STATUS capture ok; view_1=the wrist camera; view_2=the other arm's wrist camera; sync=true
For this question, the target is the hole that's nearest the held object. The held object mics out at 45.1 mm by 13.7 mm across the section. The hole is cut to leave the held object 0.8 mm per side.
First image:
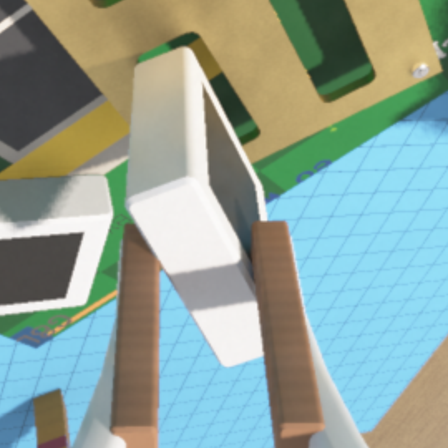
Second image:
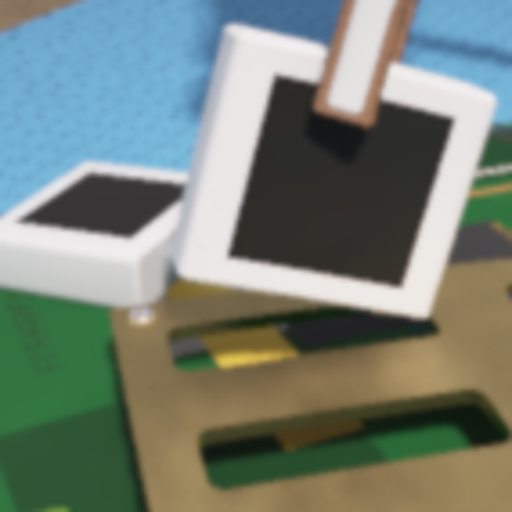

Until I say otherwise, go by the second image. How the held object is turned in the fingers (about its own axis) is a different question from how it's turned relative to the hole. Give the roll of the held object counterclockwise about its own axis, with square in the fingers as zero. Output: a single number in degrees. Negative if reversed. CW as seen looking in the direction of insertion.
23
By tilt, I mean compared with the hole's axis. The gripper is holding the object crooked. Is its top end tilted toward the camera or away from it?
away
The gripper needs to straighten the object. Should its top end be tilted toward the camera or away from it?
toward
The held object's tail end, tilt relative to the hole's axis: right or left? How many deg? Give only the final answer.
right, 16°
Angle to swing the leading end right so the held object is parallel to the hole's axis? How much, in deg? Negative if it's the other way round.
16
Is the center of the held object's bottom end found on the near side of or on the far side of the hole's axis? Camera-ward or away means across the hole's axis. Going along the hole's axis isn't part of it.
far side
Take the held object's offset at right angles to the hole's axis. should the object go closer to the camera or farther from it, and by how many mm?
closer to the camera, 3 mm
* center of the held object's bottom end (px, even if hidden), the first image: (200, 129)
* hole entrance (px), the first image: (203, 99)
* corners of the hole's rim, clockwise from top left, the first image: (132, 58), (195, 27), (263, 135), (209, 161)
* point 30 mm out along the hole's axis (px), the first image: (241, 214)
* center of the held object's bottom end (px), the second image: (299, 287)
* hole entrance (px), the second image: (302, 331)
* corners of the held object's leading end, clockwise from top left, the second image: (173, 256), (401, 295), (423, 320), (182, 279)
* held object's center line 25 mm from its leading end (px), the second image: (337, 150)
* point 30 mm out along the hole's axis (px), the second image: (300, 170)
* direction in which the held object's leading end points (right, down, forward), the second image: [-0.27, 0.84, 0.46]
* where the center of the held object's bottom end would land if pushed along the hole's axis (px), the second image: (299, 323)
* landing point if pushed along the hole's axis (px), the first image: (192, 104)
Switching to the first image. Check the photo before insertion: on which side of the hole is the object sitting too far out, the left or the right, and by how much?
The left, 3 mm
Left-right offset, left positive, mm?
3 mm
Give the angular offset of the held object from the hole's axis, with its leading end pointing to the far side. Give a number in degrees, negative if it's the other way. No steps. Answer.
16
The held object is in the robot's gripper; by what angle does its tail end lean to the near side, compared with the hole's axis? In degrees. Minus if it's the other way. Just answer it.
16
